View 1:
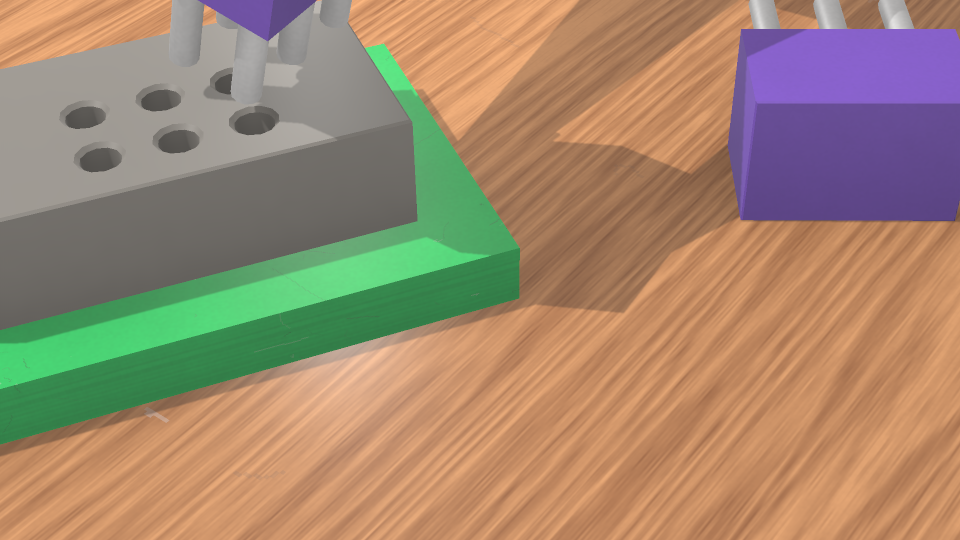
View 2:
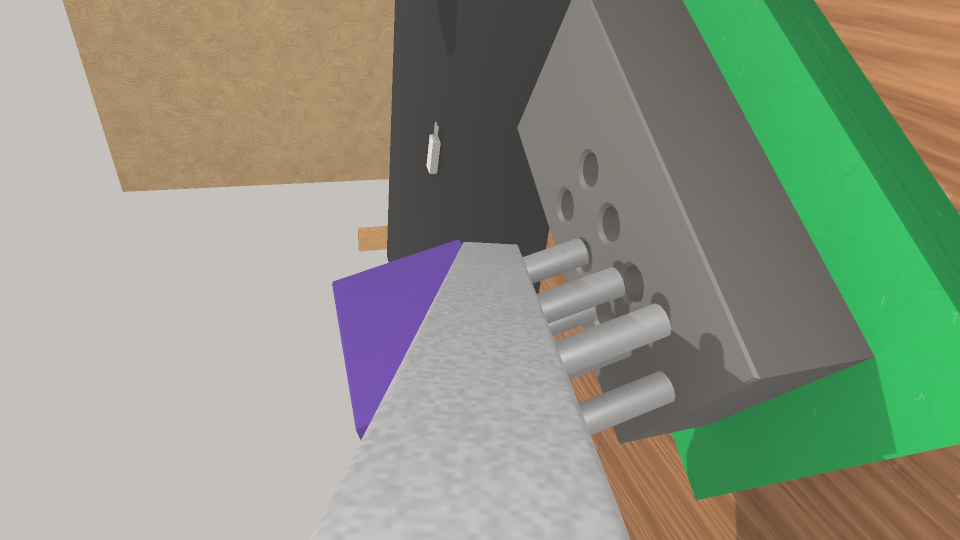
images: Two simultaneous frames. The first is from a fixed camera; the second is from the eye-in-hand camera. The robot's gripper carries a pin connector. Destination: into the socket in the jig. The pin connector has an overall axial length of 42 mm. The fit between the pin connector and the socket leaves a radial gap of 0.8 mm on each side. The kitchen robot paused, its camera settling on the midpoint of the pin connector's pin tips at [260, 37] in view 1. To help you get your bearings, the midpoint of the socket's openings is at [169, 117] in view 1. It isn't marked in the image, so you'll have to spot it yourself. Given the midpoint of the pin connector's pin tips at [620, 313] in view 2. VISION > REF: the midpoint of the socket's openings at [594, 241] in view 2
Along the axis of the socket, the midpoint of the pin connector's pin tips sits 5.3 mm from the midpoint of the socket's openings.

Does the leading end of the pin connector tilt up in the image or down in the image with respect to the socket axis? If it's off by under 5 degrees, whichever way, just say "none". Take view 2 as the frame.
Up
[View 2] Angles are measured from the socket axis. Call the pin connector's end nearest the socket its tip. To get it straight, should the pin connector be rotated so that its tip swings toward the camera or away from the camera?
Away from the camera
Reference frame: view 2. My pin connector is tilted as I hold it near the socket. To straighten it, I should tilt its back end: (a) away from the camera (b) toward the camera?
b
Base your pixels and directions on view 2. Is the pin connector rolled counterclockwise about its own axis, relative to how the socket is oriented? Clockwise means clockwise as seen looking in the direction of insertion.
Yes
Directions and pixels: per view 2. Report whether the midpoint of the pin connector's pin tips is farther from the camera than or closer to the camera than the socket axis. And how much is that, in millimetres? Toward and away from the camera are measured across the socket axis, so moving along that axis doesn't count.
Closer, 15.0 mm
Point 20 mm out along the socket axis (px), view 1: [149, 5]
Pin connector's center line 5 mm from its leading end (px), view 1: [263, 13]
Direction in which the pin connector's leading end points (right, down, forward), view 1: [-0.20, 0.63, 0.75]
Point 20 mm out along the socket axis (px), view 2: [494, 250]
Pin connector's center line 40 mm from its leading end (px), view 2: [379, 403]
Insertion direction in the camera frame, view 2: [0.95, -0.10, 0.31]
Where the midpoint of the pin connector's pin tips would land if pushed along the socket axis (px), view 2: [649, 309]
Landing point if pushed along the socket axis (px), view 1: [264, 64]
